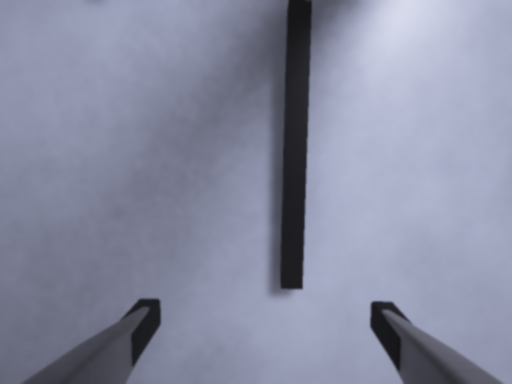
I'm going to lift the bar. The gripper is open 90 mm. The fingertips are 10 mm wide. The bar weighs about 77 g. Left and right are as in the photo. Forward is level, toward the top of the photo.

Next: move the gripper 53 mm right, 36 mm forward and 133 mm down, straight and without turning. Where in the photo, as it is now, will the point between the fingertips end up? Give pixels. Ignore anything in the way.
(330, 198)

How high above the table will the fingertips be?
19 mm

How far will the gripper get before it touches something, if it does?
All the way
